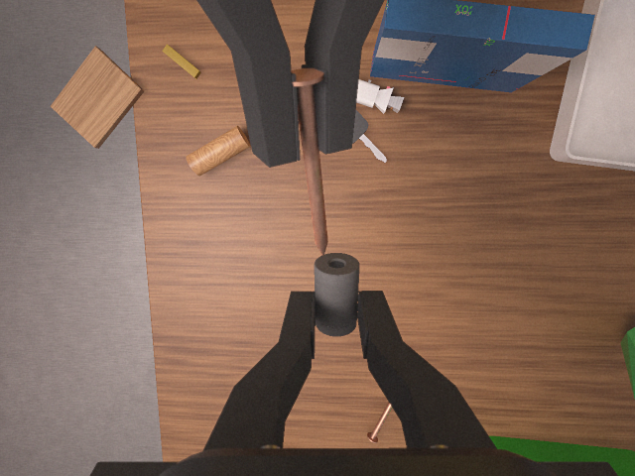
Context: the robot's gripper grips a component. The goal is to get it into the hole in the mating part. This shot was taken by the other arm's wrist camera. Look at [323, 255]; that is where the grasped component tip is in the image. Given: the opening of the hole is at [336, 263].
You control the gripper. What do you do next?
Swing the component's rear end 4.0° right and 17.2° away from the camera, pivoting on its tip. Move the component 0.0058 m right and 0.0061 m towards the camera. Then guide it straight in.
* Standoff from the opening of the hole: 0.0002 m
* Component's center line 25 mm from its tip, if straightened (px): [322, 200]
